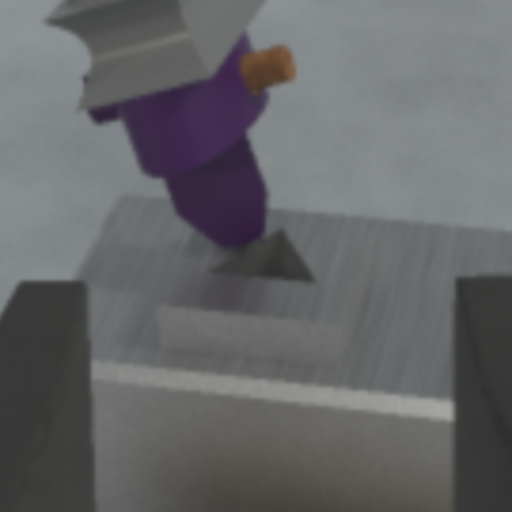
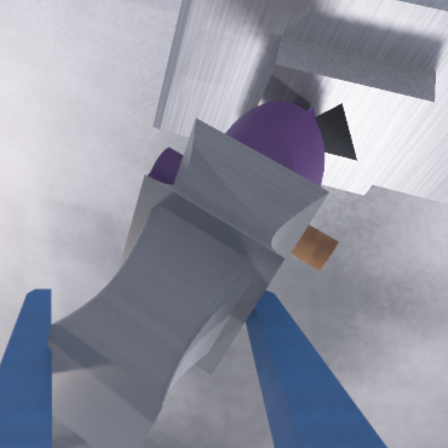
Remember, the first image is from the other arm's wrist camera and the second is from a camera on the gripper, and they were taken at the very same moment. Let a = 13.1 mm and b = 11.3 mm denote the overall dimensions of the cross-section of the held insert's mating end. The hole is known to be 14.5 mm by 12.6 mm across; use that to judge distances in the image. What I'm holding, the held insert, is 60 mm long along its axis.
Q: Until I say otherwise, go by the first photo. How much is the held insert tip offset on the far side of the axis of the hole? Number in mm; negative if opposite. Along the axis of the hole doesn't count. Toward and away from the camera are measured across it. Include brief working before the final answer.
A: The first photo: tip at (246, 239), hole at (269, 260)
The second photo: tip at (306, 122), hole at (323, 135)
Let g be the gap along the axis, d the offset away from the first photo's camera, and s the offset to the right in the first photo
s ≈ -3.0 mm
In the first photo it looks 2.9 mm out along the axis: 0.85 g + 0.53 d = 2.9
In the second photo it looks -1.9 mm out along the axis: 0.76 g - 0.65 d + 0.02 s = -1.9
Solving: g = 1.0 mm, d = 3.9 mm
So: 3.9

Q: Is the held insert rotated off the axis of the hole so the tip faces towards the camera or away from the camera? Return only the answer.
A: towards

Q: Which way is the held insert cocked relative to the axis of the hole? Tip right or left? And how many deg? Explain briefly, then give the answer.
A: Tip at (246, 239)
30 mm back along its center line: (170, 32)
If it were straight, that would be at (241, 35)
The difference has a component of 71.9 px left
At about 7.78 px/mm, that's 71.9 / 7.78 = 9.2 mm
Its back end leans asin(9.2 / 30) = 18° that way, so its tip points right
So: right, 18°

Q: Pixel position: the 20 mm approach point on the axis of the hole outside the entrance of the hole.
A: (267, 125)

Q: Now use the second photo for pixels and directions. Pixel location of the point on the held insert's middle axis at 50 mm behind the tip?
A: (139, 341)

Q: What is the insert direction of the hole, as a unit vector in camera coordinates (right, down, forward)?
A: [0.30, -0.82, 0.49]

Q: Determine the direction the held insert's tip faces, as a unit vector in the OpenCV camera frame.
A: [0.61, -0.62, 0.50]

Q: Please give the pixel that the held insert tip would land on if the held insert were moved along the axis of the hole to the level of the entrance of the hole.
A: (306, 117)

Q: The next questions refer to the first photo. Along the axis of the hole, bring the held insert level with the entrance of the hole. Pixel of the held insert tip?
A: (246, 245)
